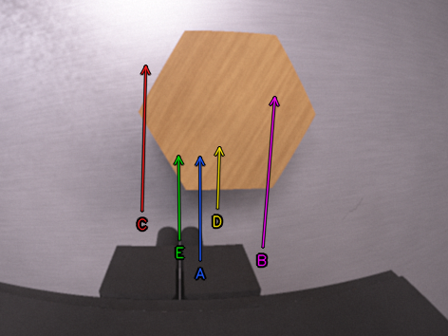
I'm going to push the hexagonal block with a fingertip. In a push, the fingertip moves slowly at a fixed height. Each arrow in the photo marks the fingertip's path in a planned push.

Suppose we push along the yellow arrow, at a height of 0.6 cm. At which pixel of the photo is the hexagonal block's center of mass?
(225, 109)

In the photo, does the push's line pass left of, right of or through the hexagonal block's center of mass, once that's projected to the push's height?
Through it

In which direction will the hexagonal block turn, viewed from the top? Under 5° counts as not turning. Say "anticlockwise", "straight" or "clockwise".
straight
